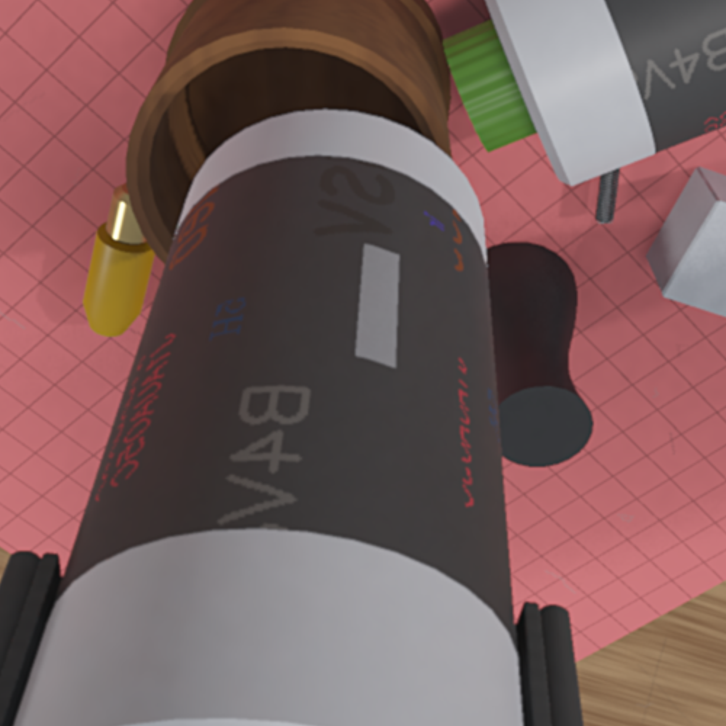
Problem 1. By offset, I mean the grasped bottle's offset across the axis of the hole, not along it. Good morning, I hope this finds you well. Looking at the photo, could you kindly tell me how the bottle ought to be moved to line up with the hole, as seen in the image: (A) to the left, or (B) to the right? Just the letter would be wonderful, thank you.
A

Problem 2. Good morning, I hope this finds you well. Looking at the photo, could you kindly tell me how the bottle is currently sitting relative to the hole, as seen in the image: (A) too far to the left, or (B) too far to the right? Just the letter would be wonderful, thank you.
B

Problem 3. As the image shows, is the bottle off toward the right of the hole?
Yes

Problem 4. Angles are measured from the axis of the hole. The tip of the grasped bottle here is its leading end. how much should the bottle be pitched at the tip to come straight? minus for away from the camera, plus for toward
-8°
